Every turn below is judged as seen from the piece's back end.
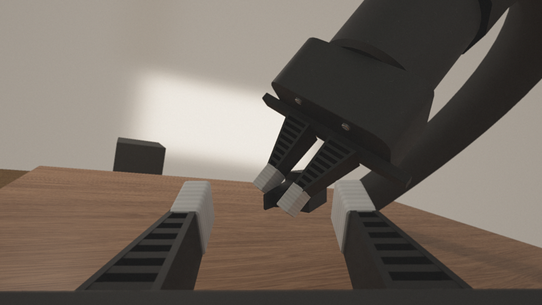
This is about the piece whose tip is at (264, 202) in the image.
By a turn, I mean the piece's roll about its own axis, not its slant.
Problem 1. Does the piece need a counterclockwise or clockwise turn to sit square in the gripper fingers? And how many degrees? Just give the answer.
Counterclockwise, 29°
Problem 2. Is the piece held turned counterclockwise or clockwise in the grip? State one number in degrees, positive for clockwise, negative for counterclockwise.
+29
